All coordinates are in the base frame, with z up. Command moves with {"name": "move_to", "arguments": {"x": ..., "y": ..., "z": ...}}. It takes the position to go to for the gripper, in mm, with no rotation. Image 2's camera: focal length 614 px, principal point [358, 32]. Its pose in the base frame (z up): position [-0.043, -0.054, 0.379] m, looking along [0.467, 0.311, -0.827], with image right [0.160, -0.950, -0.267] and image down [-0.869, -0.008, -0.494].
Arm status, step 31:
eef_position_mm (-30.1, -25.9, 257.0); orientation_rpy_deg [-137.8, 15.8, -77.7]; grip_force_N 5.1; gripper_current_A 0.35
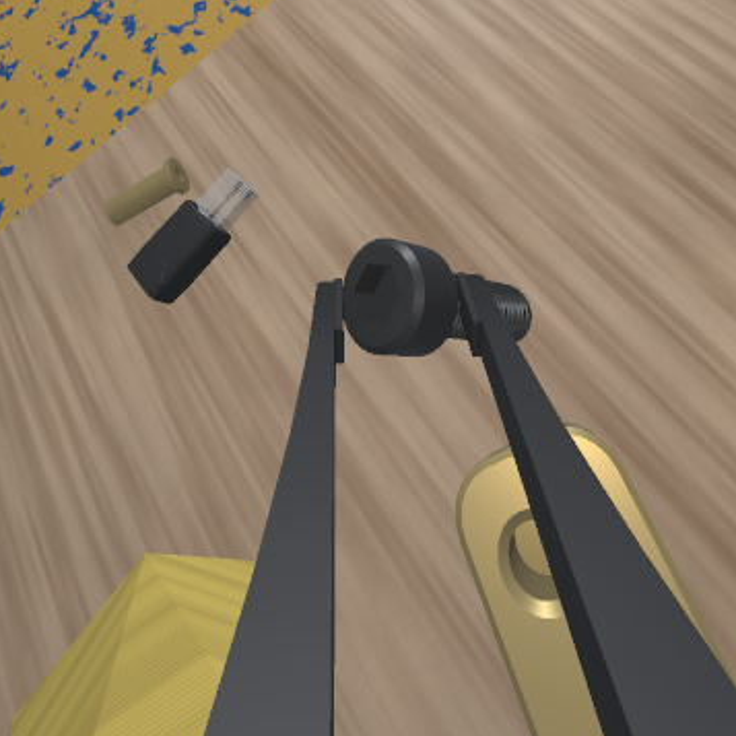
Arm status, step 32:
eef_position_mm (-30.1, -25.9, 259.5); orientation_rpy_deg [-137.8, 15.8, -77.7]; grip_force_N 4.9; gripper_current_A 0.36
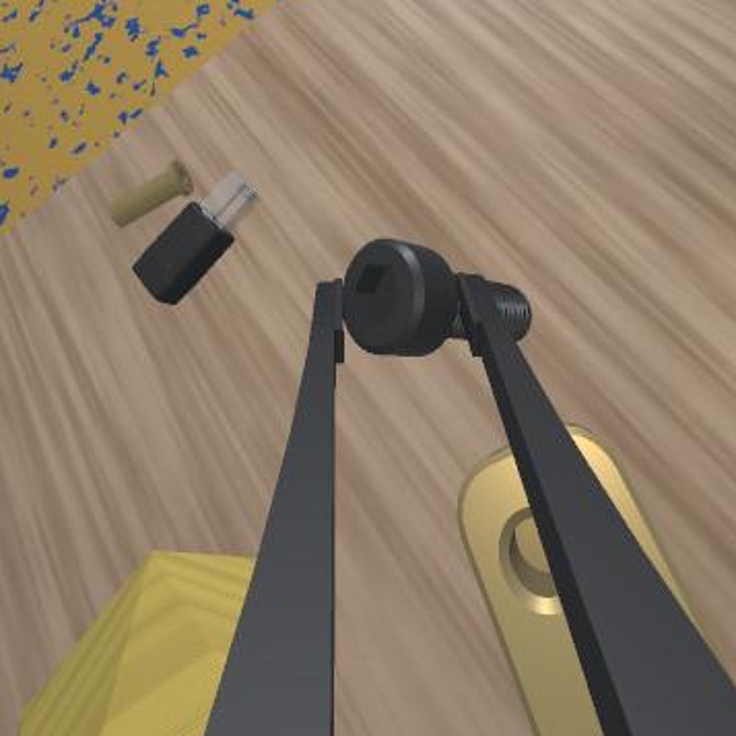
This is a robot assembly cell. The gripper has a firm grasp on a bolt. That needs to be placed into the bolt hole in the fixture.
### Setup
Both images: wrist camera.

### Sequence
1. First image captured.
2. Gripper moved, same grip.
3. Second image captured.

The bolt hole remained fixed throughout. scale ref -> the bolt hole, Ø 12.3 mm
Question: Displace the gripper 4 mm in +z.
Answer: {"name": "move_to", "arguments": {"x": -30.1, "y": -25.9, "z": 263.5}}
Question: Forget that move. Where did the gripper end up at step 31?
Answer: (-30.1, -25.9, 257.0)
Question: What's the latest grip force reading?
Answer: 4.9 N
